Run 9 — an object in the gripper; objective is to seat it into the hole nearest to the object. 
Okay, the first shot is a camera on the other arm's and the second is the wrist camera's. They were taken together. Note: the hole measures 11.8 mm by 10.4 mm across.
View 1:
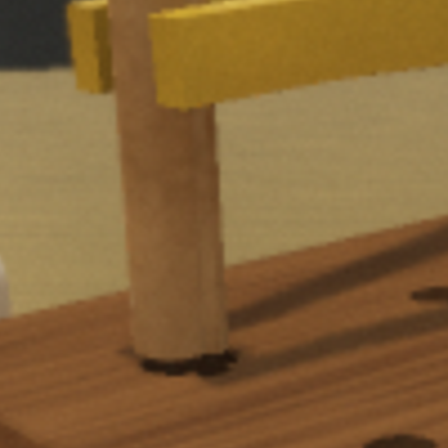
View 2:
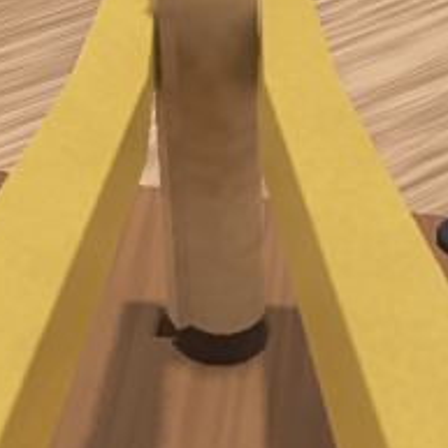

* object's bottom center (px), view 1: (175, 346)
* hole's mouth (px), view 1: (189, 359)
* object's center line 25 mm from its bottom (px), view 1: (160, 126)
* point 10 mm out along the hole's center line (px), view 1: (181, 273)
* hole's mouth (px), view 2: (219, 328)
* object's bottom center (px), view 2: (223, 306)
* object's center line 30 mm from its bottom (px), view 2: (213, 68)
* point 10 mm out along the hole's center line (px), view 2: (222, 254)
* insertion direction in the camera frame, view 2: [-0.02, 0.90, 0.43]
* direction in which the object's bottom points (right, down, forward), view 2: [0.04, 0.91, 0.42]
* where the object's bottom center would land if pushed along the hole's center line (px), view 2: (222, 319)
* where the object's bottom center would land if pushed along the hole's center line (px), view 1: (176, 362)

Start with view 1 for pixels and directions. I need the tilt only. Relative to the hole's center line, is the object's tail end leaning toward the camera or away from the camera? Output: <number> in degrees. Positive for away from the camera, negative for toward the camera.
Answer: -3

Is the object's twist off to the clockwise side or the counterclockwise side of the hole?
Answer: counterclockwise

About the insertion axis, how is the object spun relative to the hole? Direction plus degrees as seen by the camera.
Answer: CCW 34°

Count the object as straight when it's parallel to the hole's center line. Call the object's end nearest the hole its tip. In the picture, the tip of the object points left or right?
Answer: left

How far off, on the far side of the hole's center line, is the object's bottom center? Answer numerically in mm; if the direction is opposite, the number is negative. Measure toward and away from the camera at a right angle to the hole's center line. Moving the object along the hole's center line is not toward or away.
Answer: -0.5

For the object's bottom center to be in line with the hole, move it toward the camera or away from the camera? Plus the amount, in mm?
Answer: away, 0.5 mm

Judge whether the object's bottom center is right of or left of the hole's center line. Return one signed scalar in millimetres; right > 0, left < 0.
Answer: -1.5

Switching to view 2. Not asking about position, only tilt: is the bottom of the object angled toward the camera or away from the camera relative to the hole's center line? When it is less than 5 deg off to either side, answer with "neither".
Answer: neither

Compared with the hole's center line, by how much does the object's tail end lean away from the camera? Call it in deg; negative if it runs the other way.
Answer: 0

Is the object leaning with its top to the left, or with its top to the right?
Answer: Top to the left

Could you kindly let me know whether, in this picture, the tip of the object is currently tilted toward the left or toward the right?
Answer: The tip is tilted toward the right.
